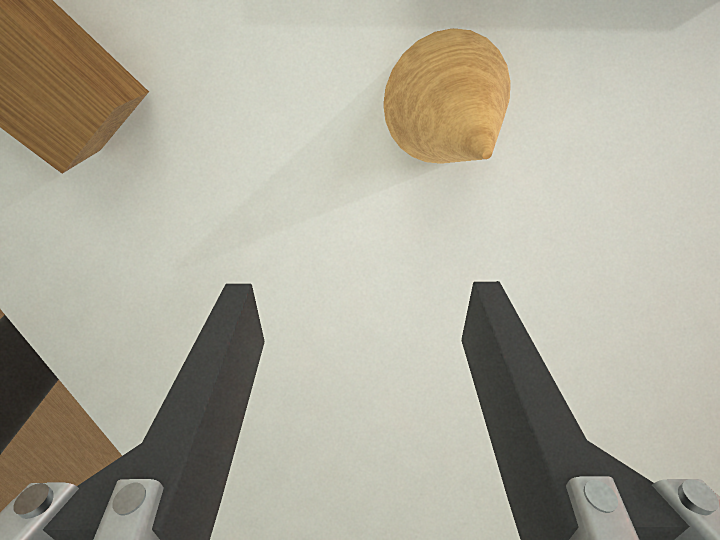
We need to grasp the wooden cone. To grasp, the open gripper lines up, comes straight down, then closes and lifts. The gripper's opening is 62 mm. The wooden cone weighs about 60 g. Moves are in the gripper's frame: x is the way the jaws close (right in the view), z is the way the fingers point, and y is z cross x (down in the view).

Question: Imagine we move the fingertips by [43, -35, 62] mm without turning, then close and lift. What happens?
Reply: It's held firmly, and lifts cleanly.
